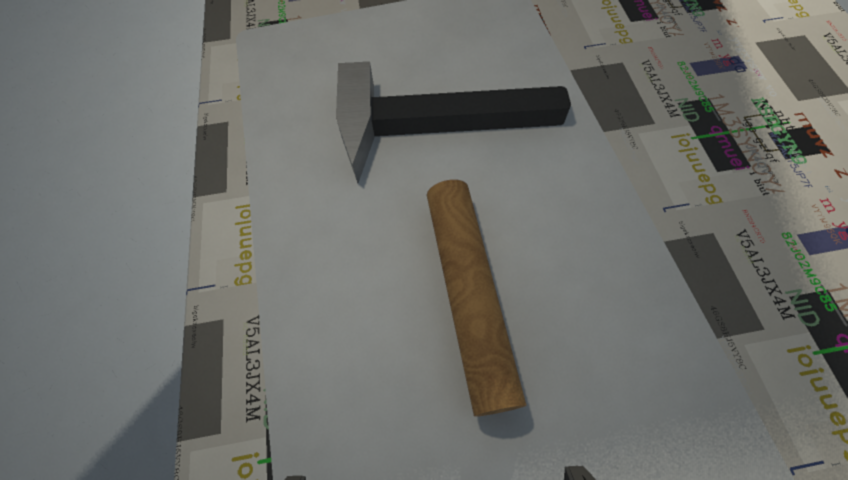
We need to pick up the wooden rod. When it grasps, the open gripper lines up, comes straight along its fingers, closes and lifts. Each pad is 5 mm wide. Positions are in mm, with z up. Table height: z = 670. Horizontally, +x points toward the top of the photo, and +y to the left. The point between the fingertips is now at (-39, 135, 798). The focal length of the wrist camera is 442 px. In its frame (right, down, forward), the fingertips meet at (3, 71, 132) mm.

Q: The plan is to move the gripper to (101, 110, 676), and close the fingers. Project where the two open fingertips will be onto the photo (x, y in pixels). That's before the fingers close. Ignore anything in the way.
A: (412, 241) and (524, 236)

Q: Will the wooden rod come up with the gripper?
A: Yes
